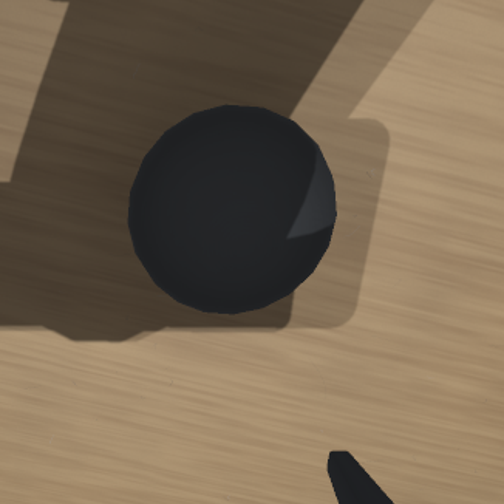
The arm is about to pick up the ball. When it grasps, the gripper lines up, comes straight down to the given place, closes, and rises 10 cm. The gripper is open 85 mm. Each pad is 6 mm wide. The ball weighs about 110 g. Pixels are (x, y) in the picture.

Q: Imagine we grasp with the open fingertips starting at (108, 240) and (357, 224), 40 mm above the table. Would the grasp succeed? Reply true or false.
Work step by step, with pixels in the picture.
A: Way in: clear.
The fingers overlap it by 30 mm from their tips.
Width at the pads: 67 mm
Once gripped, the pads press on it about 15° from head-on.
Weight: about 110 g
Center of mass: (228, 213), 5 mm horizontally from the middle of where it's gripped
The pads can hold that.
Answer: true
